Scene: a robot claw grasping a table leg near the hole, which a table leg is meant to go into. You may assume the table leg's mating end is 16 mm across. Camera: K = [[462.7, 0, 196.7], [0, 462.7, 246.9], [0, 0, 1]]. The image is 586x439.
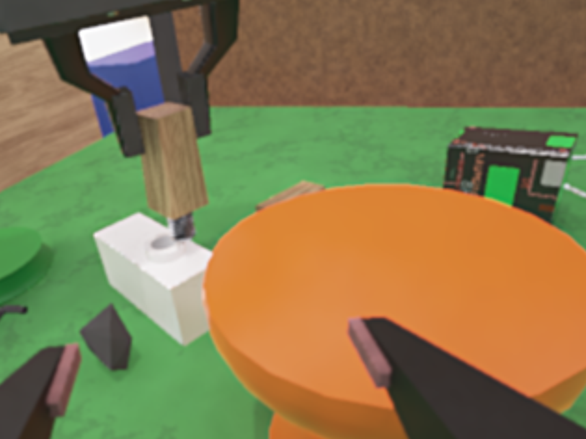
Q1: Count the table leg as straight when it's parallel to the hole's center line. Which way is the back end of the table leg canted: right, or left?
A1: It's canted right.

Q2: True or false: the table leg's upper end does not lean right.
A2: false

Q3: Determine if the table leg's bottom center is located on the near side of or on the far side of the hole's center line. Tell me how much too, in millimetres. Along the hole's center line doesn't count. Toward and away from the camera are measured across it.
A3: Can't tell exactly from this view: probably between 6 mm to the near side and 4 mm to the far side. I'd look again from closer, or from another side.

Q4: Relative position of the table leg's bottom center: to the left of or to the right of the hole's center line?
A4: right
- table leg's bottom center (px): (183, 236)
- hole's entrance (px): (164, 242)
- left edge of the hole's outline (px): (150, 245)
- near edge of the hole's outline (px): (165, 249)
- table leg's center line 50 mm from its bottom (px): (170, 157)
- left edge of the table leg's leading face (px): (171, 238)
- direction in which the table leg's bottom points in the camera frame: [0.13, 0.85, 0.51]
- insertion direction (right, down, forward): [0.16, 0.84, 0.51]
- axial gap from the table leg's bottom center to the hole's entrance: 1 mm
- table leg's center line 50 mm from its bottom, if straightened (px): (167, 158)
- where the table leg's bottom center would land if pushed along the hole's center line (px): (183, 236)
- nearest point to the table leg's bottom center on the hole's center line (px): (163, 241)
